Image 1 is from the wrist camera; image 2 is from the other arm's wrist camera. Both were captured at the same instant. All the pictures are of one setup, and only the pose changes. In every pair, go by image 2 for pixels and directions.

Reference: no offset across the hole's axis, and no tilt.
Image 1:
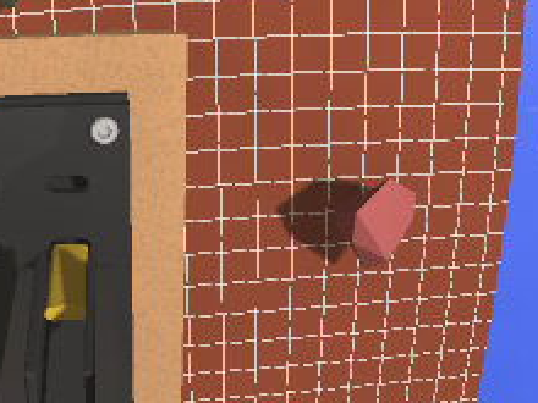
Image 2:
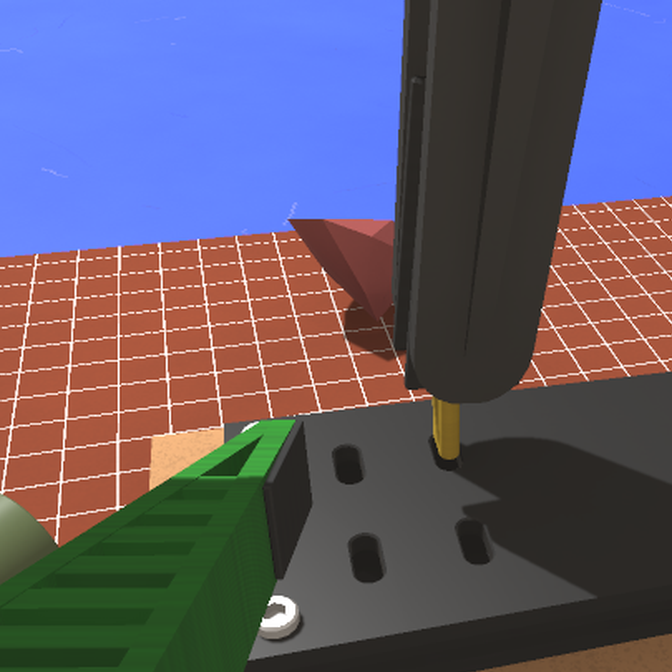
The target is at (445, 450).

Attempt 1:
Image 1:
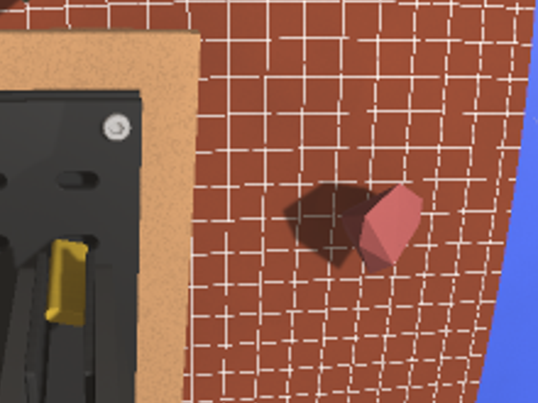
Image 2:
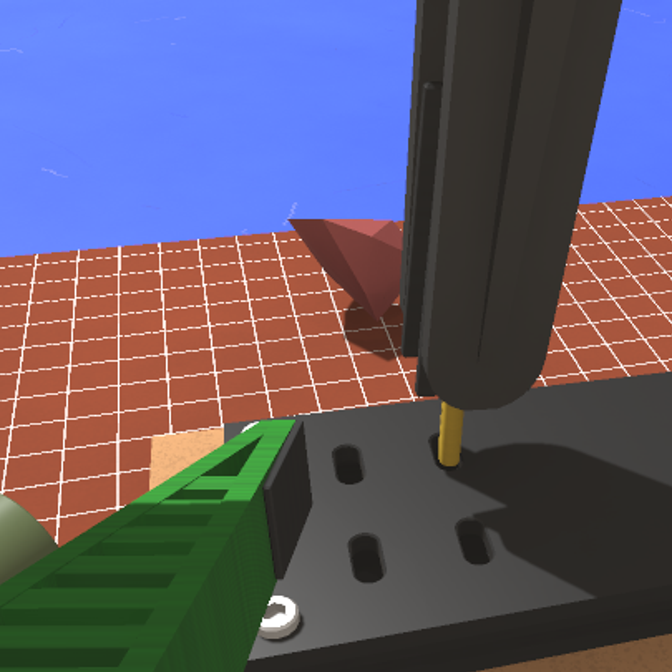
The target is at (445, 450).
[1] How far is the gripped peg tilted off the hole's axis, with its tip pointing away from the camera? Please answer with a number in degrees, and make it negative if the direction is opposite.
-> -0.7

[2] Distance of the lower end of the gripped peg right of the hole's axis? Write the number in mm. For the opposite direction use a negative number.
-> 0.5

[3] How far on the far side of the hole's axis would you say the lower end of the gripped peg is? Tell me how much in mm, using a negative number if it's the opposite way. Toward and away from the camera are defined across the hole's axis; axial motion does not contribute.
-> -1.7

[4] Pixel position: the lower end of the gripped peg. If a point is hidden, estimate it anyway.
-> (449, 450)

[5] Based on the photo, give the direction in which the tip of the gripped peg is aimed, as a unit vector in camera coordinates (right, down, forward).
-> [-0.12, 0.79, 0.60]

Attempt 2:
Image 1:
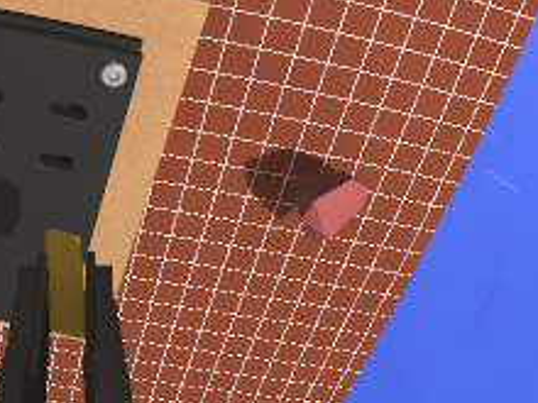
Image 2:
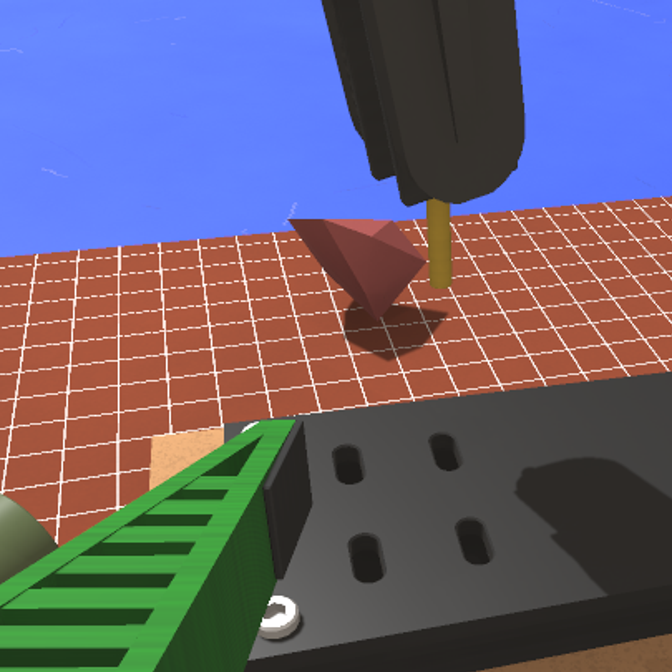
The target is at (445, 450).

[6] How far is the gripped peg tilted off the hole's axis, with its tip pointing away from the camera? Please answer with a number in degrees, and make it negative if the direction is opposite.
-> -6.7

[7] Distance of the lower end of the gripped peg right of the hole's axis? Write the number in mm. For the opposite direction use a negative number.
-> -0.7

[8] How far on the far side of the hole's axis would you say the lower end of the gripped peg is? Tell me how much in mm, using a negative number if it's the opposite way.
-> 3.9

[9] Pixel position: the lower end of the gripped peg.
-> (441, 277)

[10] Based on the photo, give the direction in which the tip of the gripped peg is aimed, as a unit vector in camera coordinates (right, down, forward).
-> [-0.02, 0.85, 0.52]

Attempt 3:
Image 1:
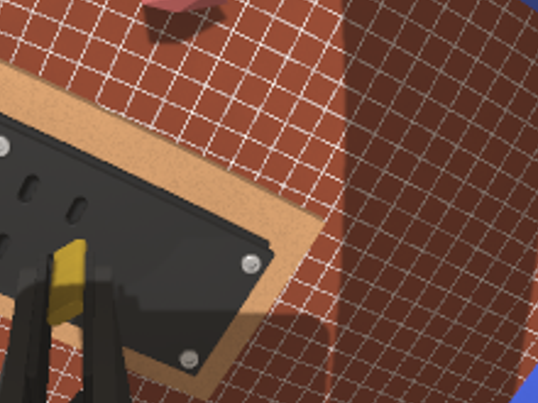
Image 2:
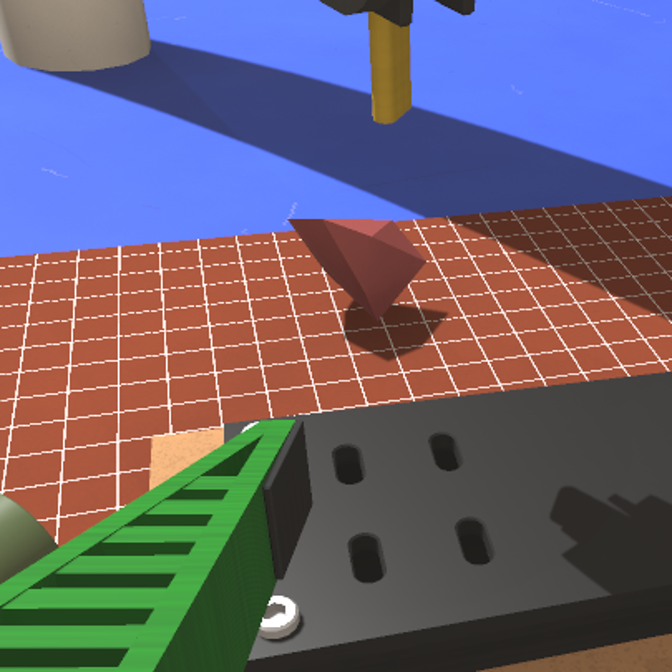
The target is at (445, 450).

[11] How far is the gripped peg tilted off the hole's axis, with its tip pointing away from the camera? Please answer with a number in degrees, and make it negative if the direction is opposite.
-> 0.0

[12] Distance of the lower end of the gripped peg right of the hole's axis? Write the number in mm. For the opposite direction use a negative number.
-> -6.7

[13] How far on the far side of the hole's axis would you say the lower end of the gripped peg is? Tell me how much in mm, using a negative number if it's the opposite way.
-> 9.2

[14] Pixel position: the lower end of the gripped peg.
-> (392, 113)

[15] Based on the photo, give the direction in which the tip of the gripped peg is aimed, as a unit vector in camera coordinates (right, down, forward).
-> [-0.06, 0.79, 0.61]

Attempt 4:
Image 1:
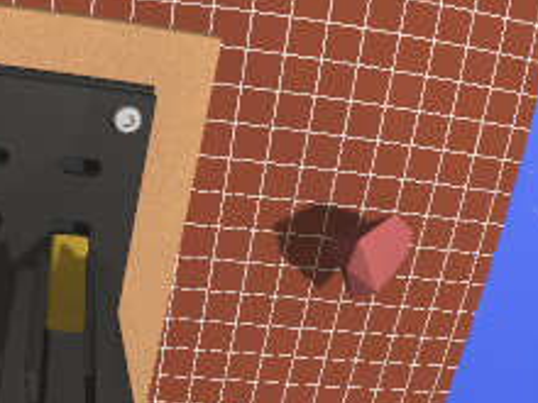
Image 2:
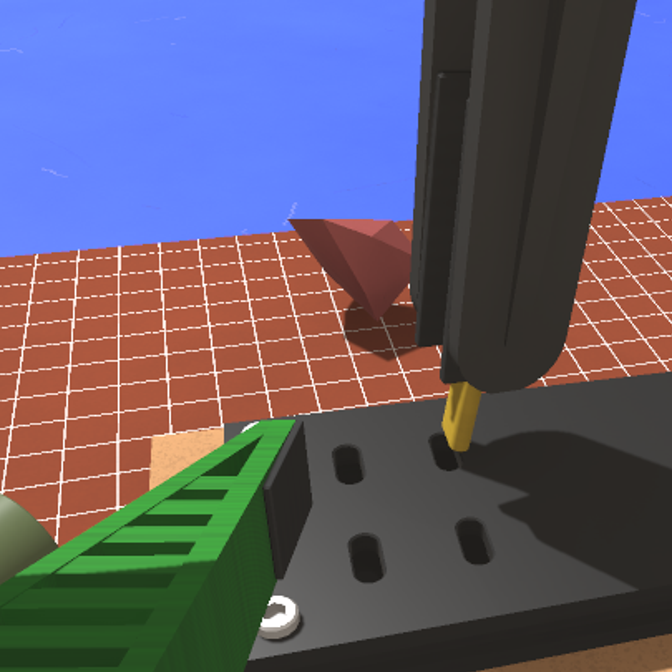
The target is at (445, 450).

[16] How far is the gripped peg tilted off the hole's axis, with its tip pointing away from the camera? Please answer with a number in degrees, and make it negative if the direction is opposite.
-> -4.0

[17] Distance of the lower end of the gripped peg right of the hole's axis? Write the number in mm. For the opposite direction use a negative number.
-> 1.4

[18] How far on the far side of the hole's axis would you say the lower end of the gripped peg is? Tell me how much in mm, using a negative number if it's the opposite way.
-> 0.3

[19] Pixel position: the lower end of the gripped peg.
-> (455, 436)

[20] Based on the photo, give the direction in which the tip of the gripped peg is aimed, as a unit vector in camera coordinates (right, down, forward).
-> [-0.23, 0.82, 0.53]

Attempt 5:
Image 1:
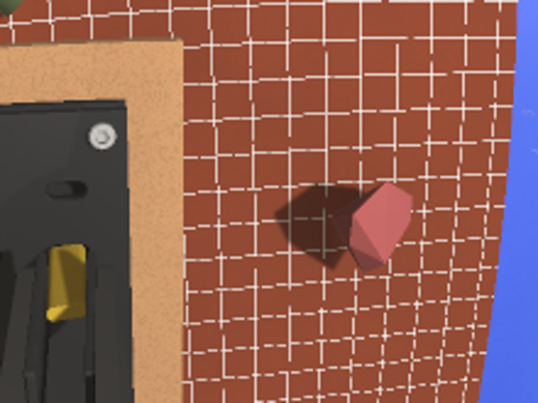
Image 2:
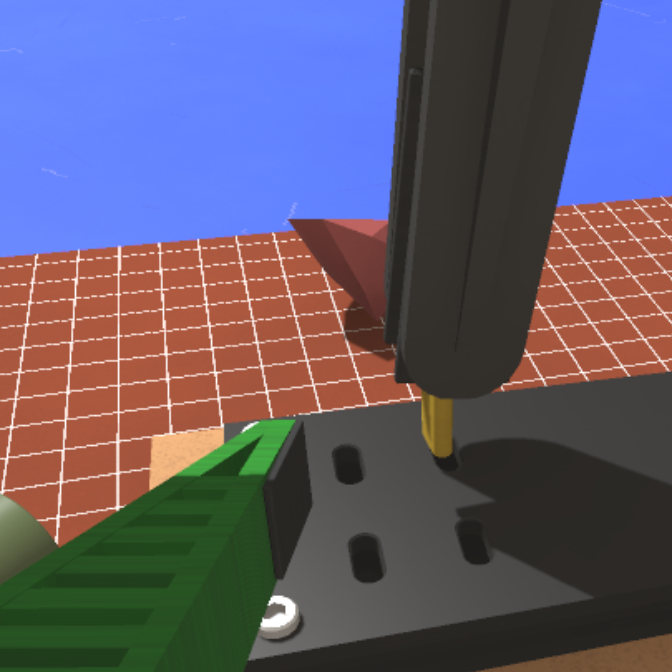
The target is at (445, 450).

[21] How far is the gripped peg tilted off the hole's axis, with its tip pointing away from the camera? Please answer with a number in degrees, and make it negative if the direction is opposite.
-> -2.2

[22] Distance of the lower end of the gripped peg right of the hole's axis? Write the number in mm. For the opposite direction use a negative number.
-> -1.4

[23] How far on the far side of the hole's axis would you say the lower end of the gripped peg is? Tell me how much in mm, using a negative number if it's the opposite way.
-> -0.8

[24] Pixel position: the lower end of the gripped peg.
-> (437, 442)

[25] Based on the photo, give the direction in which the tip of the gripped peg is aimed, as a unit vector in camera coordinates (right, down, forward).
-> [-0.06, 0.81, 0.58]
